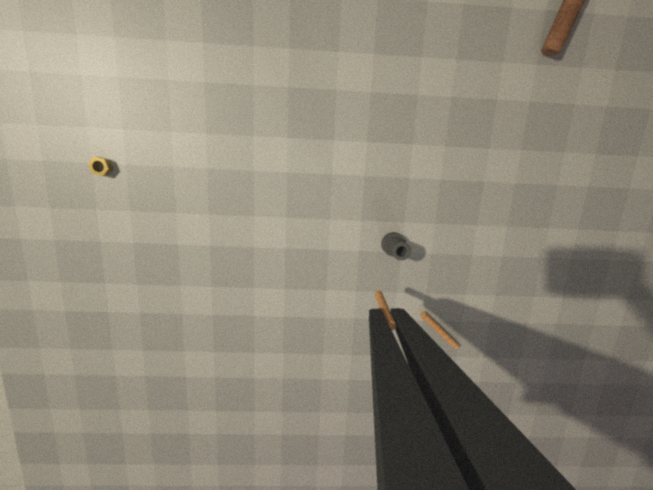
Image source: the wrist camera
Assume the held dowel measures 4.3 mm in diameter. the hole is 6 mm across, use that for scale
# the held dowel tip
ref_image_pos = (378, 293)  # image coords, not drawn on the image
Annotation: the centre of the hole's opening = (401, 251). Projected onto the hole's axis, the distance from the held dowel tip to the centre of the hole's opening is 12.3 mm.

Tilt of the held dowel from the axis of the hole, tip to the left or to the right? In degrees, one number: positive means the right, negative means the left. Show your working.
Tip at (378, 293)
30 mm back along its center line: (388, 320)
If it were straight, that would be at (392, 320)
The difference has a component of 3.9 px to the left
At about 2.25 px/mm, that's 3.9 / 2.25 = 1.7 mm
Its rear end leans asin(1.7 / 30) = 3° that way, so its tip points to the right
Answer: 3
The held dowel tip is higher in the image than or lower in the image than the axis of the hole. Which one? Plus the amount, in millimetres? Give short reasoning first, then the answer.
Tip at (378, 293), hole at (401, 251)
Gap along the axis ≈ 12.3 mm
Pushed straight in, it lands at (373, 285)
Its miss has a component of 33.7 px toward the bottom of the picture
Scale that way ≈ 1.68 px/mm
Offset = 33.7 / 1.68 = 20.1 mm
Answer: Lower, 20.1 mm
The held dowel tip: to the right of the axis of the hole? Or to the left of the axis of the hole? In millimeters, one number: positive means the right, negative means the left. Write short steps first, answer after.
Tip at (378, 293), hole at (401, 251)
Gap along the axis ≈ 12.3 mm
Pushed straight in, it lands at (373, 285)
Its miss has a component of 26.4 px to the left
Scale that way ≈ 1.74 px/mm
Offset = 26.4 / 1.74 = 15.2 mm
Answer: -15.2
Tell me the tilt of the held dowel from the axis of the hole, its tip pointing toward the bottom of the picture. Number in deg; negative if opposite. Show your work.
Tip at (378, 293)
30 mm back along its center line: (388, 320)
If it were straight, that would be at (392, 320)
The difference has a component of 0.1 px toward the bottom of the picture
At about 2.09 px/mm, that's 0.1 / 2.09 = 0.0 mm
Its rear end leans asin(0.0 / 30) = 0° that way
Answer: 0
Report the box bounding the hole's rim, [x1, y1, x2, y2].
[396, 246, 407, 256]
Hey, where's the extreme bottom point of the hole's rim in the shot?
(401, 256)
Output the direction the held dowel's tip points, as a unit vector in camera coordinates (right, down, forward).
[0.02, -0.22, 0.97]
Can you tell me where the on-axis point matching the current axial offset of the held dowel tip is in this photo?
(408, 257)
